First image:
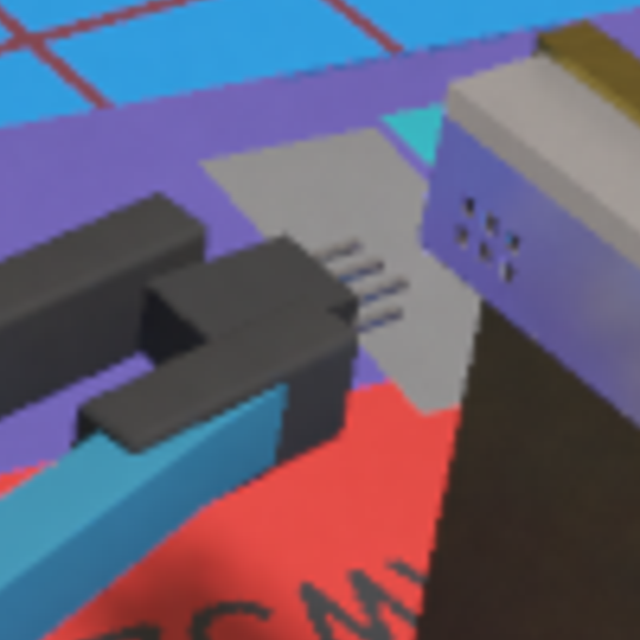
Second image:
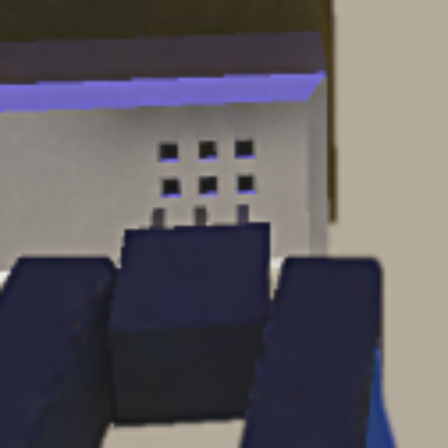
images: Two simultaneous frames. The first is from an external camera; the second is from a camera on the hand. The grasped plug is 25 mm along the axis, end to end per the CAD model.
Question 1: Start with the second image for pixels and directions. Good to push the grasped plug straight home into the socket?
Yes. It's lined up and straight, so push it straight in.
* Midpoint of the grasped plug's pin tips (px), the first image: (378, 277)
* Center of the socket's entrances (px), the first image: (486, 238)
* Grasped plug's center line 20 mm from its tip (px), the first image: (214, 334)
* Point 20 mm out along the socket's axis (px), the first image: (330, 293)
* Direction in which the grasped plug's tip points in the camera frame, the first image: [0.74, -0.18, 0.65]
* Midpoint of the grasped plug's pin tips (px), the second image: (201, 231)
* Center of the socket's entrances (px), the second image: (207, 168)
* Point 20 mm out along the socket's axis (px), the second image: (201, 262)
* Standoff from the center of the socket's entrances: 14 mm
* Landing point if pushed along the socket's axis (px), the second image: (205, 168)
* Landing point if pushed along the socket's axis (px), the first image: (488, 239)
